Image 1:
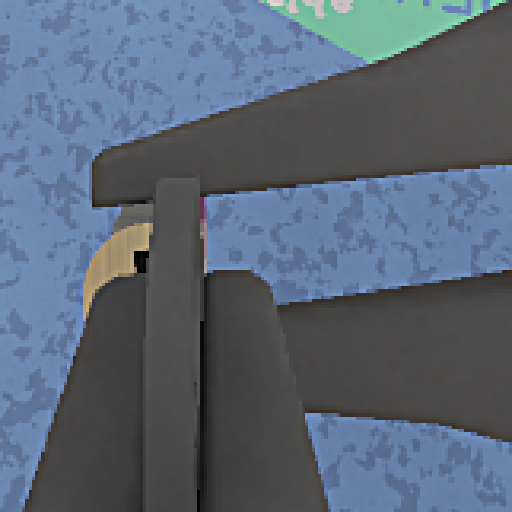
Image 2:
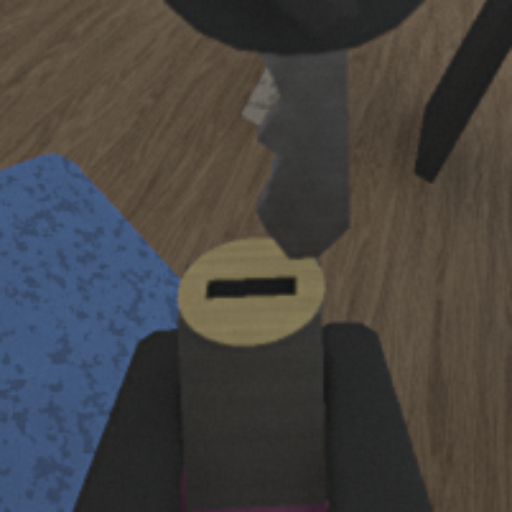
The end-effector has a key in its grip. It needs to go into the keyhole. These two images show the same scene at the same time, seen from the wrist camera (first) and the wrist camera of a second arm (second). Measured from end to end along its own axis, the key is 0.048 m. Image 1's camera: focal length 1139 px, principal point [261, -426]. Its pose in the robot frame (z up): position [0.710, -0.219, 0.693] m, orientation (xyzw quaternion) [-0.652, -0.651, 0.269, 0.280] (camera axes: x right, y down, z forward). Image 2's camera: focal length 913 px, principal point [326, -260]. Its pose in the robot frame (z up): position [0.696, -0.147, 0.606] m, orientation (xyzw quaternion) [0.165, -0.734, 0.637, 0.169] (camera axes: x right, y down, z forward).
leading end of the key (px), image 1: [195, 258]
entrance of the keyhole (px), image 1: [146, 294]
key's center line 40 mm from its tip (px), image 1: [174, 404]
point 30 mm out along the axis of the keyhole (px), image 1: [119, 397]
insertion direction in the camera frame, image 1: [-0.02, 0.30, 0.95]
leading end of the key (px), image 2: [303, 250]
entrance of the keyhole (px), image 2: [251, 287]
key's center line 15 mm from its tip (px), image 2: [299, 98]
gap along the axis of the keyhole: 0.8 cm
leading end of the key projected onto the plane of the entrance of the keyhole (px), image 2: [305, 333]
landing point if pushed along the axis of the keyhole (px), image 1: [198, 238]

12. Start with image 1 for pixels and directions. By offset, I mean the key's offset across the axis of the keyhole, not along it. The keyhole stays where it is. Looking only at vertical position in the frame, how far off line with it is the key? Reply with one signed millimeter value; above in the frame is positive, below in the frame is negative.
+6 mm

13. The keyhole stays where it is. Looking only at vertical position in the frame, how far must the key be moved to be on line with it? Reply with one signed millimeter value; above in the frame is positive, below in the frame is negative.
-6 mm

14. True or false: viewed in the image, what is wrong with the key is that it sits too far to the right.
True

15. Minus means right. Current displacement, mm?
-6 mm

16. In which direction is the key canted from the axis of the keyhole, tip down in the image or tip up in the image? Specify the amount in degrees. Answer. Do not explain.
0 degrees

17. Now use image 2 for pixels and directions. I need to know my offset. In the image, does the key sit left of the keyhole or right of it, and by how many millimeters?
Right of it, 5 mm
